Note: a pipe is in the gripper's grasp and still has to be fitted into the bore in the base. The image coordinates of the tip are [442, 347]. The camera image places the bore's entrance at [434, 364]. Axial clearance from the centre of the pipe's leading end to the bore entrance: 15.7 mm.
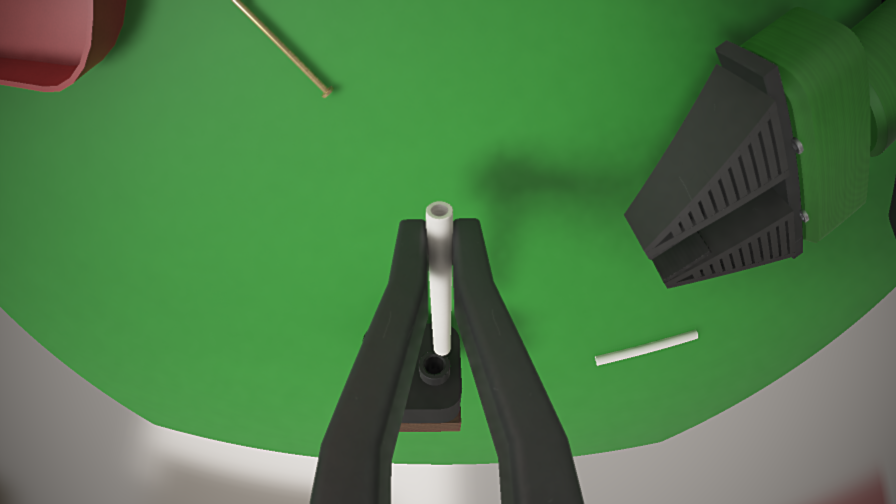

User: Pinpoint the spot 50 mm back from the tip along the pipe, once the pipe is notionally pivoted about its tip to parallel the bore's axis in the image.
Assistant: [440, 289]
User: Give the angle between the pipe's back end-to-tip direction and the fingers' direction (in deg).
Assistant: 90 degrees
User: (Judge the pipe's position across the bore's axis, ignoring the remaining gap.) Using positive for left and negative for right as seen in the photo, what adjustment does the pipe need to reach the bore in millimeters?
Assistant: +4 mm
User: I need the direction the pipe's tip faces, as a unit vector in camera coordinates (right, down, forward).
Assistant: [0.00, 0.64, 0.77]
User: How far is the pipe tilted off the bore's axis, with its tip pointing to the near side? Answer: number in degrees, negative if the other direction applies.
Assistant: 0
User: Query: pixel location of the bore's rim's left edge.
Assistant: [424, 364]
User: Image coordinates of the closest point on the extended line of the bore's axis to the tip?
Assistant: [433, 351]
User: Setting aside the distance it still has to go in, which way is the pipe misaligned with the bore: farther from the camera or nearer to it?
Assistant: Farther
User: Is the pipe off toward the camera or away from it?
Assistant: away
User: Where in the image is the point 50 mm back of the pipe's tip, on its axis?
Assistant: [440, 289]
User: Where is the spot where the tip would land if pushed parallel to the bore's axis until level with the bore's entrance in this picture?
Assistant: [442, 360]
